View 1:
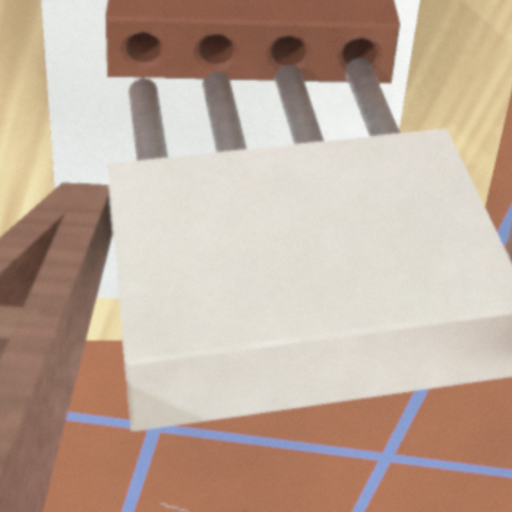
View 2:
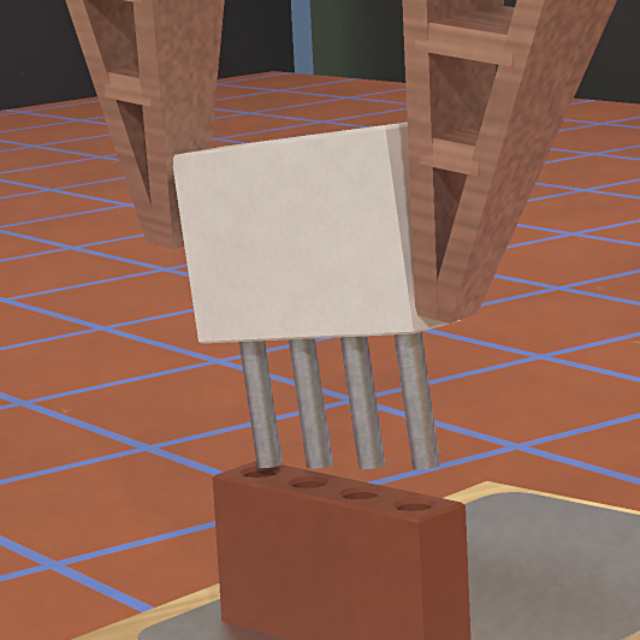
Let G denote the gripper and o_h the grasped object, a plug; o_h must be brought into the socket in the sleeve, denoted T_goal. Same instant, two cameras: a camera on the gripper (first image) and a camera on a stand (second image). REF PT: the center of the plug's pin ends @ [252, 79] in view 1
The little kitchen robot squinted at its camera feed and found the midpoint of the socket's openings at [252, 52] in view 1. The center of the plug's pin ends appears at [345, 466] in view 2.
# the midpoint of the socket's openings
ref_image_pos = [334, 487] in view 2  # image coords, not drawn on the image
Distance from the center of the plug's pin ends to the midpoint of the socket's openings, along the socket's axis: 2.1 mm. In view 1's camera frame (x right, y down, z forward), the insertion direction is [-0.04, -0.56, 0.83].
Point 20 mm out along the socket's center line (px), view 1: [257, 172]
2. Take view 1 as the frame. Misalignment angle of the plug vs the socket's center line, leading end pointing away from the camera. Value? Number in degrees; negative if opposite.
-2
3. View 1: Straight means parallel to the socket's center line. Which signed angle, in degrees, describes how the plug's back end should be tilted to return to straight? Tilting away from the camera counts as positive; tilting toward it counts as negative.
-2°
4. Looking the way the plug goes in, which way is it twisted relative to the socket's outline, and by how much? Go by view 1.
Counterclockwise, 2°
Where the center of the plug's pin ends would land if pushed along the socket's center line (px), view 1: [251, 68]
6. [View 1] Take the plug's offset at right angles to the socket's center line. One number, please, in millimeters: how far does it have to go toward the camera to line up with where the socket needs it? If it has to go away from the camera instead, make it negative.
+2 mm
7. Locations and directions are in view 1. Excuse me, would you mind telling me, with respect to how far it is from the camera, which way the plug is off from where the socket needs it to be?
Too far from the camera
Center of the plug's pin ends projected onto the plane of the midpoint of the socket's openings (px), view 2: [346, 483]
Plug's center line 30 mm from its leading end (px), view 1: [309, 287]
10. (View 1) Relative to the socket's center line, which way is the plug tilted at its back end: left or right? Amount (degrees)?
Right, 8°
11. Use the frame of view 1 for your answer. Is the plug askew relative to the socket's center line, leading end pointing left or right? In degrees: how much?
Left, 8°
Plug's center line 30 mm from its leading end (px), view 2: [309, 213]
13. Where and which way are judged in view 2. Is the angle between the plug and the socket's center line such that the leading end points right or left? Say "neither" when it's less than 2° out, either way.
Right
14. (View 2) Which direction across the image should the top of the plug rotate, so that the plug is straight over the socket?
Right
